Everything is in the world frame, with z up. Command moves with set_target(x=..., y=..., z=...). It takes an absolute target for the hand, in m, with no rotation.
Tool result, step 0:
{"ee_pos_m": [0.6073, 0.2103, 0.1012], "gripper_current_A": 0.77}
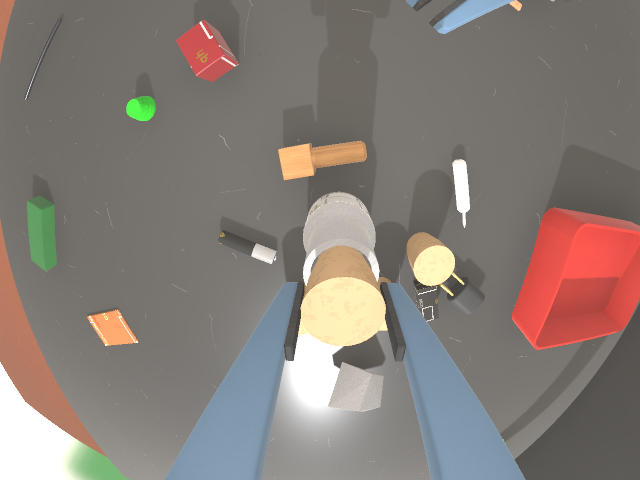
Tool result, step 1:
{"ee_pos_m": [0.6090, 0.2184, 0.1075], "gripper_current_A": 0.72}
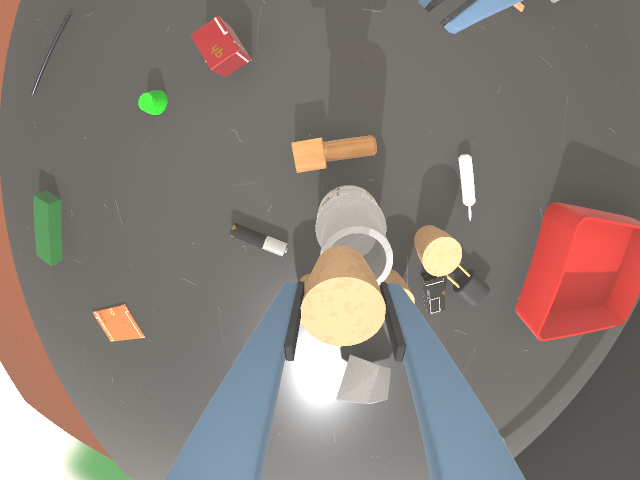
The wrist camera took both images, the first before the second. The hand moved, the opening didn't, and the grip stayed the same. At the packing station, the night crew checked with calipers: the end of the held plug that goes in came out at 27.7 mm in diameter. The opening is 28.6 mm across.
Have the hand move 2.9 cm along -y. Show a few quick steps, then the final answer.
Now at [0.6090, 0.2184, 0.1075]
Move by [0.0000, -0.0290, 0.0000]
x: 0.6090 + 0.0000 = 0.6090
y: 0.2184 - 0.0290 = 0.1894
z: 0.1075 + 0.0000 = 0.1075
Answer: set_target(x=0.6090, y=0.1894, z=0.1075)
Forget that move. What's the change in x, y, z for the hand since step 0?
[0.0017, 0.0081, 0.0063]
